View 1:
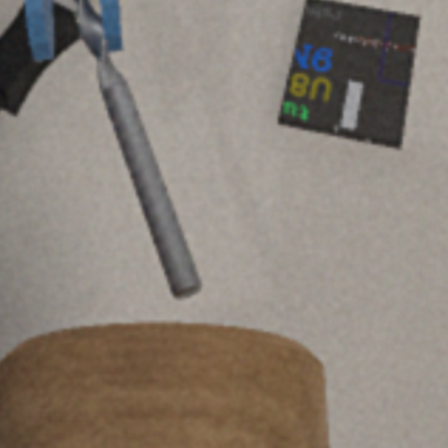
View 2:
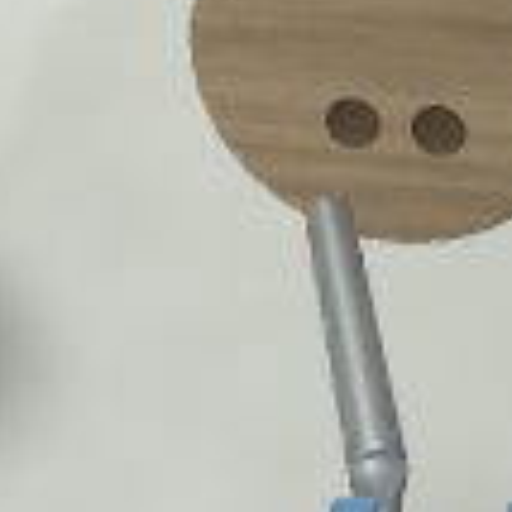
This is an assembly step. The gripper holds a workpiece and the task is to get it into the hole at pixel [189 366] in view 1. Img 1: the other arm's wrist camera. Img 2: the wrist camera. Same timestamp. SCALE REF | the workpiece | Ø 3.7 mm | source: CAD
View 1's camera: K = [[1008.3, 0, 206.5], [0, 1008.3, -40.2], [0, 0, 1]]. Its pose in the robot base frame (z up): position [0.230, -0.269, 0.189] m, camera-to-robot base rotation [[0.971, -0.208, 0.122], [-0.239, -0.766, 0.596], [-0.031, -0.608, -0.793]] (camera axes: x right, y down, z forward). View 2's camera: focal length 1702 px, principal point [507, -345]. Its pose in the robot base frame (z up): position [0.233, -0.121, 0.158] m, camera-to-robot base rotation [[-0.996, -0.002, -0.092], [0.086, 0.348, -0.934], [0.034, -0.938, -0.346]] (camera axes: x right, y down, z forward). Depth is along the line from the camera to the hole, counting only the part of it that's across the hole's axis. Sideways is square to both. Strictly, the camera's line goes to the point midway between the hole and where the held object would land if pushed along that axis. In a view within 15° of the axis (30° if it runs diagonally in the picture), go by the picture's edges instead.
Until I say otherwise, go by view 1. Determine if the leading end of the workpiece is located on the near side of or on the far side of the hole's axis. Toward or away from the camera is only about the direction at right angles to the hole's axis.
Far side
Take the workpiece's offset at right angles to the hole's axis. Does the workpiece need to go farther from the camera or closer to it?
Closer to the camera, by 3.1 mm.
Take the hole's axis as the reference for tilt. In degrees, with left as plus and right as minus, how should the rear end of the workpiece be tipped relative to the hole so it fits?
-21°
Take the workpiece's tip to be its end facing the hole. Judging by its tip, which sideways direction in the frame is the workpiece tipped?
Right
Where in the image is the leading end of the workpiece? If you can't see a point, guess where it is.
[188, 294]
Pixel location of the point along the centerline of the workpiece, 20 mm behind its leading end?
[133, 141]
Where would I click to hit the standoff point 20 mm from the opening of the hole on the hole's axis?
[190, 188]
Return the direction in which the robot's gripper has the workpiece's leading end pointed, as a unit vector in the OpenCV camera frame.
[0.36, 0.80, -0.49]
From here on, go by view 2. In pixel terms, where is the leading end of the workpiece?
[328, 216]
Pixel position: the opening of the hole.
[353, 122]
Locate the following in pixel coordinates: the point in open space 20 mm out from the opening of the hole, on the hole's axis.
[284, 272]
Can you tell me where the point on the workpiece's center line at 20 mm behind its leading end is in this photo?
[362, 387]
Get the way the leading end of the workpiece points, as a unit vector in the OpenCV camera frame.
[-0.21, -0.24, 0.95]
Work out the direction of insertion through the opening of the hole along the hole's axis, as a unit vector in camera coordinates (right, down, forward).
[0.15, -0.26, 0.96]
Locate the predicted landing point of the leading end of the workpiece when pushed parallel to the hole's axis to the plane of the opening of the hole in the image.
[355, 157]
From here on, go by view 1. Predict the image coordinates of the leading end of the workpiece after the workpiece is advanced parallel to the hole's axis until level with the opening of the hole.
[188, 372]
